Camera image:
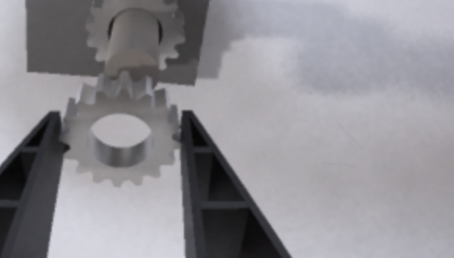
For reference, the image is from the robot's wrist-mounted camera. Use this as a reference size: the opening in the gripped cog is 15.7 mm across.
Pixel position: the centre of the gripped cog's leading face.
(121, 122)
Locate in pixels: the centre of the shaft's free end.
(131, 74)
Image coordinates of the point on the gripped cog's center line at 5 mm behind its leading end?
(120, 134)
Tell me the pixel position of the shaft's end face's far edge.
(129, 98)
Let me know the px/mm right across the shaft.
4.2
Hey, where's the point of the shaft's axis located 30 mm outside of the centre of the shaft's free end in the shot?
(125, 150)
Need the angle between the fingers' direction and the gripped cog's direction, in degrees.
2
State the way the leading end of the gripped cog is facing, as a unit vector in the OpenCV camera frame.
[-0.03, -0.61, 0.79]
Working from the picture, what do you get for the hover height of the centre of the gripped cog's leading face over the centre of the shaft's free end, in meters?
0.002
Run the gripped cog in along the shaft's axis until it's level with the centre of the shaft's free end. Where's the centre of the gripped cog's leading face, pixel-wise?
(121, 116)
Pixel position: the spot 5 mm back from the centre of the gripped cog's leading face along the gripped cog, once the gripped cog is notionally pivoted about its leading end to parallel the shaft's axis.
(120, 133)
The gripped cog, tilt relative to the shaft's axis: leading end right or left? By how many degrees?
2° left
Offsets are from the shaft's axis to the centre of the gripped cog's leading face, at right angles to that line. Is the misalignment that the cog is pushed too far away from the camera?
Yes
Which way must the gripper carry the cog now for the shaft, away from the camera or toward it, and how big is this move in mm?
Toward the camera, 12 mm.
